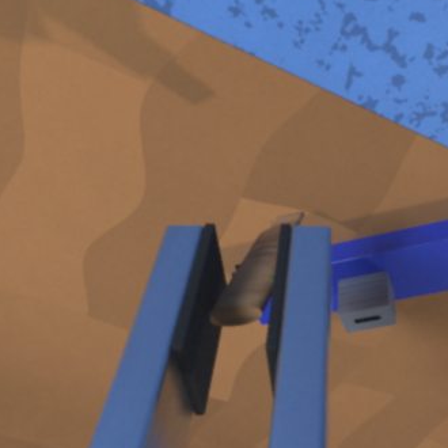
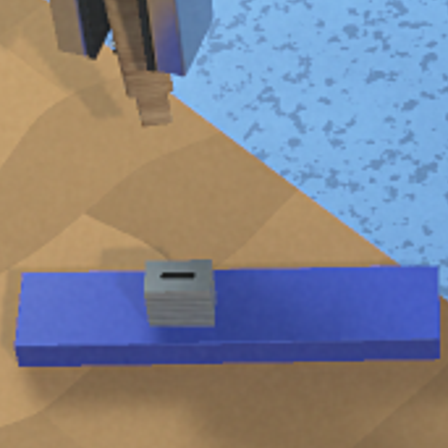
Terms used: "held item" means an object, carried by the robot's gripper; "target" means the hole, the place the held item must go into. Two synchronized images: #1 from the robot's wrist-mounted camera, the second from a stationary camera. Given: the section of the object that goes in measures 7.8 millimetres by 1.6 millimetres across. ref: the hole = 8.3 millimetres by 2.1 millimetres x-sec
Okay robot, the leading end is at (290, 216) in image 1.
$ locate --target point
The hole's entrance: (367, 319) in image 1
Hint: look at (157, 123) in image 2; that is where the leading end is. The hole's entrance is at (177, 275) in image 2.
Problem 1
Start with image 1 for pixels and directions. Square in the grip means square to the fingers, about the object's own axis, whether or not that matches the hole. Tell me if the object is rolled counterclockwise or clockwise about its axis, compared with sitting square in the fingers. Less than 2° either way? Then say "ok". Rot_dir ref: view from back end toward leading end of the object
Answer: counterclockwise
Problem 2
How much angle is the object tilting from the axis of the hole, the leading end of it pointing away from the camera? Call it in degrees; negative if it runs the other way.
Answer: 12
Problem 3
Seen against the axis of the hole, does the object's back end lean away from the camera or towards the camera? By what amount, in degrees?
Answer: towards, 12°
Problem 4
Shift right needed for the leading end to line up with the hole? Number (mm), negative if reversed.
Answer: 21.3
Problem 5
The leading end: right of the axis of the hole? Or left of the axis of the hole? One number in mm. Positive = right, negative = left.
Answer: -21.3
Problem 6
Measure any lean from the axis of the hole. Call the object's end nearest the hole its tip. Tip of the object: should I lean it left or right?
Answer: Left.
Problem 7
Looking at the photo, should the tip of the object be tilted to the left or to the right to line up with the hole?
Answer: To the left.
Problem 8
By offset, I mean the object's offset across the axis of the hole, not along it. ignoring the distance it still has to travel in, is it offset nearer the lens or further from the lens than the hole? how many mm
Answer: nearer the lens, 42.1 mm
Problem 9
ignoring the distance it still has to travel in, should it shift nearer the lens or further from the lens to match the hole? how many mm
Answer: further from the lens, 42.1 mm
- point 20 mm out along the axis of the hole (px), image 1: (369, 378)
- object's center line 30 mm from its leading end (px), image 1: (250, 288)
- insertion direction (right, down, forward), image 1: [0.02, -0.67, 0.74]
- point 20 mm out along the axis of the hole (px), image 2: (169, 220)
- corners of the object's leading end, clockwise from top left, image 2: (142, 123), (173, 119), (173, 123), (142, 127)
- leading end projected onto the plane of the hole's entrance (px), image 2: (158, 128)
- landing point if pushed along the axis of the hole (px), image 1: (291, 211)
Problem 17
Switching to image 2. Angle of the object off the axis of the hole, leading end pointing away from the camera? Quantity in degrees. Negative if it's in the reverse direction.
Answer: -16
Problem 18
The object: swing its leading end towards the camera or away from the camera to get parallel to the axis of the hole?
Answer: away
